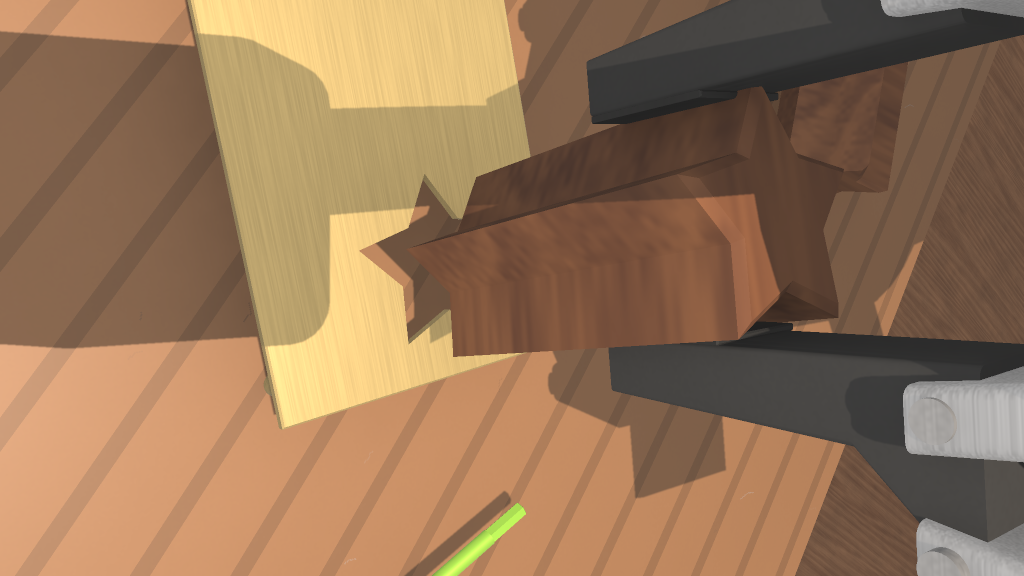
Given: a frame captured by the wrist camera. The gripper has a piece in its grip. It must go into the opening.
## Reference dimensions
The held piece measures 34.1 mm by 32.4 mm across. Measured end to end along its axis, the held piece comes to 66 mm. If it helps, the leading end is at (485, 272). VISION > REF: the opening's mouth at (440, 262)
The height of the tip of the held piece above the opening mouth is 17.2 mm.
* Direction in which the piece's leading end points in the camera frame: [-0.59, 0.10, 0.80]
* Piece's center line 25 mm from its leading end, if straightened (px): (568, 270)
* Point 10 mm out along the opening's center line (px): (466, 260)
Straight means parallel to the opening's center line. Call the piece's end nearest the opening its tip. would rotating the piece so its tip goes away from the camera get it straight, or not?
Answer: yes
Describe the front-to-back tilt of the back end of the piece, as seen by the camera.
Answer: Leaning away from the camera
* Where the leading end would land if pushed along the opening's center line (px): (440, 273)
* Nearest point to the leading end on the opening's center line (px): (486, 260)
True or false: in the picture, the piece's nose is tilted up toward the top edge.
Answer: False
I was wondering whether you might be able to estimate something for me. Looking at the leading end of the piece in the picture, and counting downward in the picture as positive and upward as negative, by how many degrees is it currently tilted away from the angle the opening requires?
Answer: +6°
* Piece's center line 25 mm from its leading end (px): (571, 255)
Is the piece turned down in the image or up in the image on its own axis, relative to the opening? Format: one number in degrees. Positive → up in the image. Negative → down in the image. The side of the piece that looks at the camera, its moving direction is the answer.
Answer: 6
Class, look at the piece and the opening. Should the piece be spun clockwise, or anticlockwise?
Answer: anticlockwise
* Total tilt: 6°
